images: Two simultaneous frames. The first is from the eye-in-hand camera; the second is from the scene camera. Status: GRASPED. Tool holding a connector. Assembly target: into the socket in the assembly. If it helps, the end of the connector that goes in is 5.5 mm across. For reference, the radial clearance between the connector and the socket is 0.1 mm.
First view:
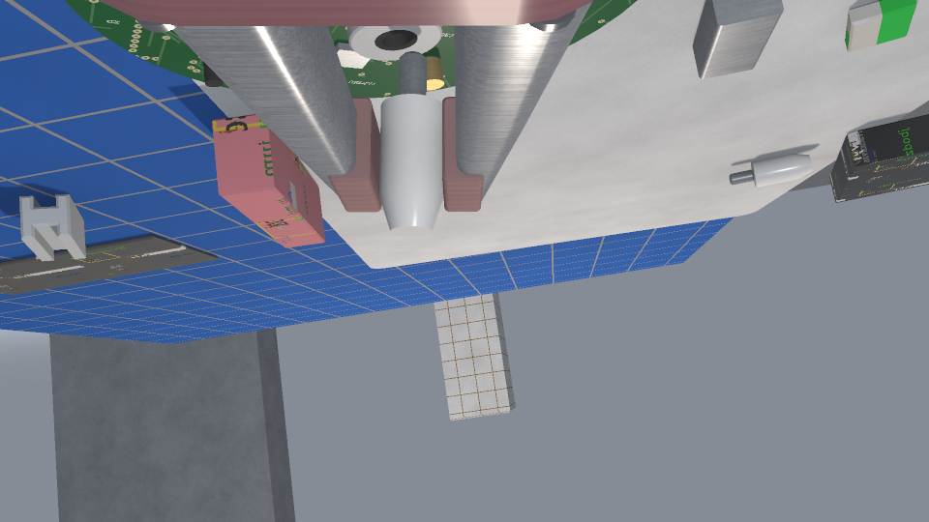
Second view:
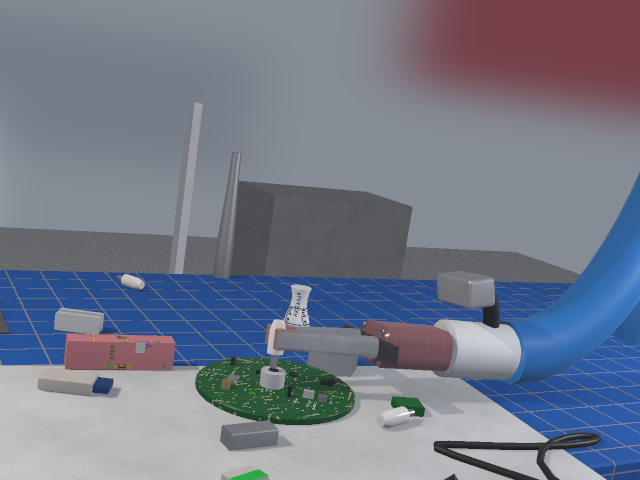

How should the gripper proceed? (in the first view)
Tilt the connector's rear end 8° right and 2° away from the camera, pivoting on its tip. Move the connector 2.9 mm left and 1.9 mm toward the camera. Then push it straight in.

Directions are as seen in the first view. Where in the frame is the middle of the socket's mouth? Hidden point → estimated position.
[396, 40]

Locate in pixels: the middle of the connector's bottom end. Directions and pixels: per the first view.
[412, 55]

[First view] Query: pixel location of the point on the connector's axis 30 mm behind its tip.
[411, 199]

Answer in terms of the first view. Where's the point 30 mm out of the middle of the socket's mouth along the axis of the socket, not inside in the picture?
[416, 185]

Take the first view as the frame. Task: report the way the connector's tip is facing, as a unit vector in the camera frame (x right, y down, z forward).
[-0.01, -0.98, 0.21]

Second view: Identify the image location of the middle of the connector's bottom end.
[273, 367]

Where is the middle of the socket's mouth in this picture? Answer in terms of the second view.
[273, 370]

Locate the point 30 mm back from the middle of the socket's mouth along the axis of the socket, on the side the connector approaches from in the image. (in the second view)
[279, 332]

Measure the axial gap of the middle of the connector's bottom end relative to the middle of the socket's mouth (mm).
2.8 mm

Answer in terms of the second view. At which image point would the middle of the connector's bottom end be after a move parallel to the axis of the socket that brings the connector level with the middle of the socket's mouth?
[272, 371]

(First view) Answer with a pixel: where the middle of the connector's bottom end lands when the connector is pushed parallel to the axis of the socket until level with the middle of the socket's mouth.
[411, 42]
